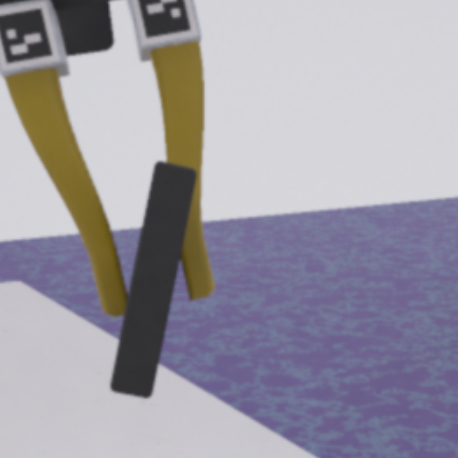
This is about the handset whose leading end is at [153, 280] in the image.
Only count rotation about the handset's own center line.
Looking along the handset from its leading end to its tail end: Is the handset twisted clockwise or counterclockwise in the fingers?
Clockwise
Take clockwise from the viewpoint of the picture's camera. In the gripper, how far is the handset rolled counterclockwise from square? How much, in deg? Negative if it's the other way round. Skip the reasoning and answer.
-24
